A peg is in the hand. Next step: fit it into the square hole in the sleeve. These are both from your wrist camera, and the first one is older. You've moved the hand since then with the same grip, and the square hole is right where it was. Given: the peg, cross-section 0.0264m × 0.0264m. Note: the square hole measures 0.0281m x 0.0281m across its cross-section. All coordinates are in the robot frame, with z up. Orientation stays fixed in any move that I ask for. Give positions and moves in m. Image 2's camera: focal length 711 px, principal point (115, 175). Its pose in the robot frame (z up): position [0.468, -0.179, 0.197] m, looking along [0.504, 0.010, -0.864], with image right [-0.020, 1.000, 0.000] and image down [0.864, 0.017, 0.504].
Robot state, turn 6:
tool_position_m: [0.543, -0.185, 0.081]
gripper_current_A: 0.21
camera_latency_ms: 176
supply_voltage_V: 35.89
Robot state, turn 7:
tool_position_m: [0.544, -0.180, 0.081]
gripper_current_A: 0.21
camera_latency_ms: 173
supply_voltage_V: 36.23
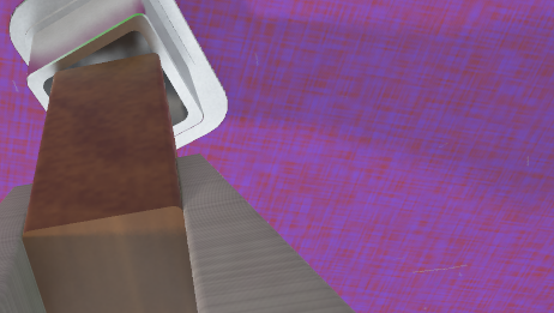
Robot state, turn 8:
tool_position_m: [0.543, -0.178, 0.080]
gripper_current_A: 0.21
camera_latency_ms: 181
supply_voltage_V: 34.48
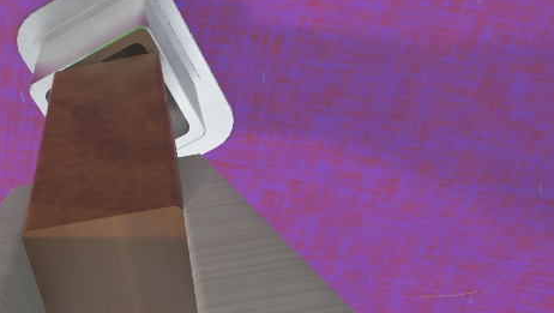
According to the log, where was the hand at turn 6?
[0.543, -0.185, 0.081]
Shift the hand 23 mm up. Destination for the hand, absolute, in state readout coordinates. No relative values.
[0.543, -0.178, 0.103]
